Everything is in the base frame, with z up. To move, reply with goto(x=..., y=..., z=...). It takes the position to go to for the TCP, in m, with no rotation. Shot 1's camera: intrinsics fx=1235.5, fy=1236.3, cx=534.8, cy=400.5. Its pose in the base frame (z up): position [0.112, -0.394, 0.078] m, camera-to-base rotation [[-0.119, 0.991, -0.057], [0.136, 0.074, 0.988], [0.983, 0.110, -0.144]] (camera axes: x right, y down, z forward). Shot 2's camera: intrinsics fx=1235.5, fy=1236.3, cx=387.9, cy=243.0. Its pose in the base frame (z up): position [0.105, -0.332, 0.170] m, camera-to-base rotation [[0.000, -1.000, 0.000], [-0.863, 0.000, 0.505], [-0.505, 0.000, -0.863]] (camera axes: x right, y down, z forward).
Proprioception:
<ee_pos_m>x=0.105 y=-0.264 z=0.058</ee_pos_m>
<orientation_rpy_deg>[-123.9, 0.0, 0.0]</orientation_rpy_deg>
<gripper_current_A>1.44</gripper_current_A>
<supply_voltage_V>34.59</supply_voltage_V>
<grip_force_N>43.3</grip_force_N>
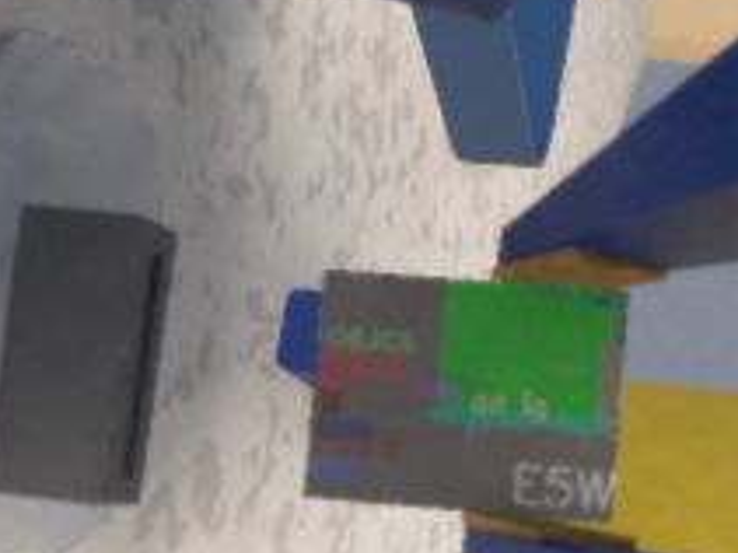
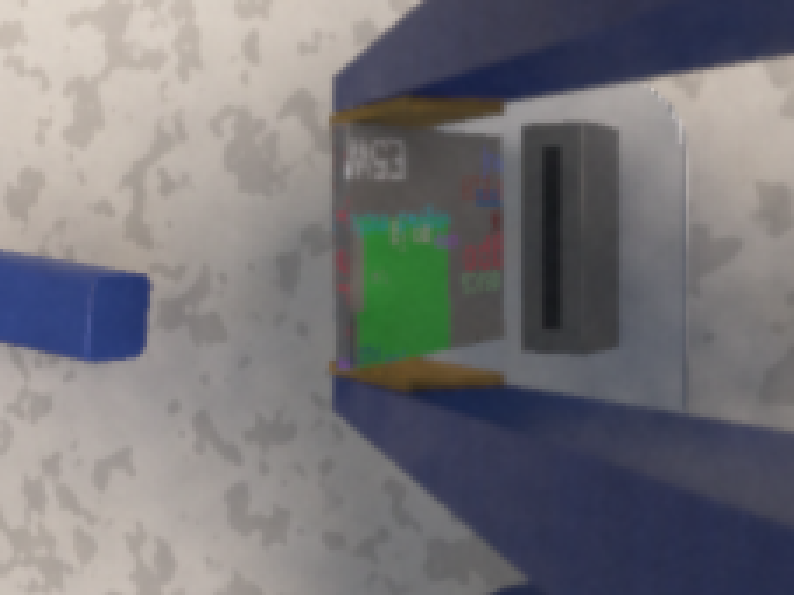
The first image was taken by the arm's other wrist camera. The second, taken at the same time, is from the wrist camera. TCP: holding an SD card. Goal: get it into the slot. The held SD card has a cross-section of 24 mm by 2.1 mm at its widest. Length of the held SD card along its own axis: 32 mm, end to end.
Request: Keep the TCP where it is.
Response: goto(x=0.105, y=-0.264, z=0.058)

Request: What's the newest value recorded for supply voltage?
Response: 34.59 V

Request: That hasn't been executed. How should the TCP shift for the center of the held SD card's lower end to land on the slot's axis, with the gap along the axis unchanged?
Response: goto(x=0.105, y=-0.263, z=0.058)
